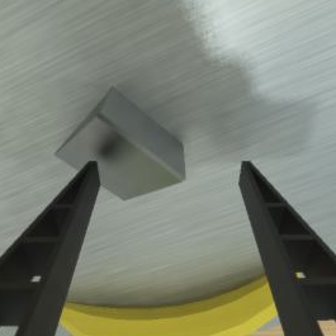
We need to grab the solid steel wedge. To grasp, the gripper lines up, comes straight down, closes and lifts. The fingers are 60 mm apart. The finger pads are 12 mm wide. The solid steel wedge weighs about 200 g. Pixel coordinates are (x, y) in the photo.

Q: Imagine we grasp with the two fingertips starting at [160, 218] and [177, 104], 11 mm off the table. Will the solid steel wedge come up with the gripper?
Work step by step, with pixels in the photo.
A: Way in: clear.
The fingers overlap it by 16 mm from their tips.
They meet a corner or a slope.
That's too steep for friction to hold.
Answer: No.
